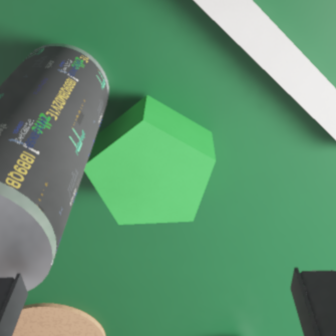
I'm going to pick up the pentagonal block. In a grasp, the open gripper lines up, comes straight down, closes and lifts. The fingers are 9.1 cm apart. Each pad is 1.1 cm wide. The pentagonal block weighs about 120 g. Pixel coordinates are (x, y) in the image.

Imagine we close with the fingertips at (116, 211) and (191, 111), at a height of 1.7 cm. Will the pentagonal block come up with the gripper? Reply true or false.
true
